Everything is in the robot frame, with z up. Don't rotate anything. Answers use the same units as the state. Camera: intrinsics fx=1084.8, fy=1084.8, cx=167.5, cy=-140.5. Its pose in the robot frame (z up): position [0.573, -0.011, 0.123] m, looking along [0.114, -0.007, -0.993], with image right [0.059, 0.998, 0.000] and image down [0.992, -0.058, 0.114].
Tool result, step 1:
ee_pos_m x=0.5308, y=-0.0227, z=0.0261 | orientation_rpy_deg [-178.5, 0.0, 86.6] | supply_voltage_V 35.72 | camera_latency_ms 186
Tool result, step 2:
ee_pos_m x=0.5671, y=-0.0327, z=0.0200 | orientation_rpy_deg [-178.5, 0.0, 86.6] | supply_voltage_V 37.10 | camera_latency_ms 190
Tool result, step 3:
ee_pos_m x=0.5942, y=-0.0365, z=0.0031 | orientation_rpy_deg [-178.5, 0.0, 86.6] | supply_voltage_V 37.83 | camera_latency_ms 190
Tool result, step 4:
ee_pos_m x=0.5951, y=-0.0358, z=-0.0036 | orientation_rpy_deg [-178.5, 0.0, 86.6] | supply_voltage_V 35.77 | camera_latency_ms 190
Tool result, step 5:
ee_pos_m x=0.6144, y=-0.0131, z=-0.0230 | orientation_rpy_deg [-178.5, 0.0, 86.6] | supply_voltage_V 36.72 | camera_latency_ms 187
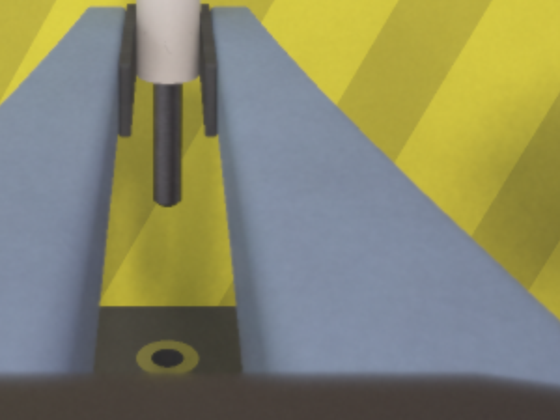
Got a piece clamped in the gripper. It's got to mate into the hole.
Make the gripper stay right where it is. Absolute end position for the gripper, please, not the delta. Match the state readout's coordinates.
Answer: x=0.6144, y=-0.0131, z=-0.0230
